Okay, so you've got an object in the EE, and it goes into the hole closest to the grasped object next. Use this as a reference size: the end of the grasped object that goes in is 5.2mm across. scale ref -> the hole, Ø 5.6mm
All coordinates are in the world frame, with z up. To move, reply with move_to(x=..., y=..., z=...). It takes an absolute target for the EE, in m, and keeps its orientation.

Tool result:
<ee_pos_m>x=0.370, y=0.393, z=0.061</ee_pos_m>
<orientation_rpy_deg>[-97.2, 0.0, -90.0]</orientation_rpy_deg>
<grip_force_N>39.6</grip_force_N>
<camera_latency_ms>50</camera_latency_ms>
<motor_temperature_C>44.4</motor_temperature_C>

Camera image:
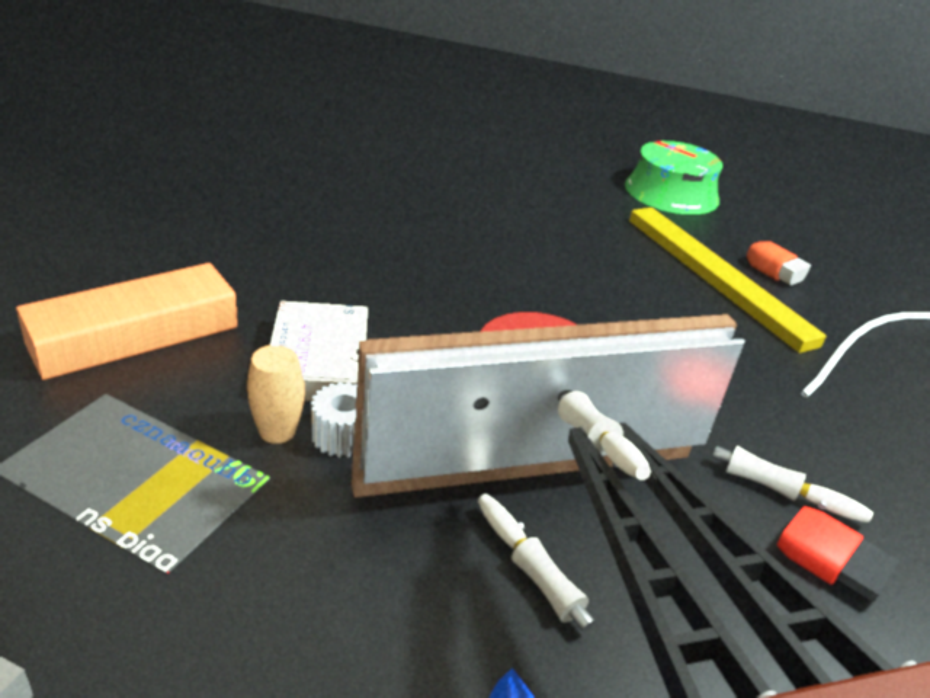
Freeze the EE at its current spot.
move_to(x=0.370, y=0.393, z=0.061)
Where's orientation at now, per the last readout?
[-97.2, 0.0, -90.0]
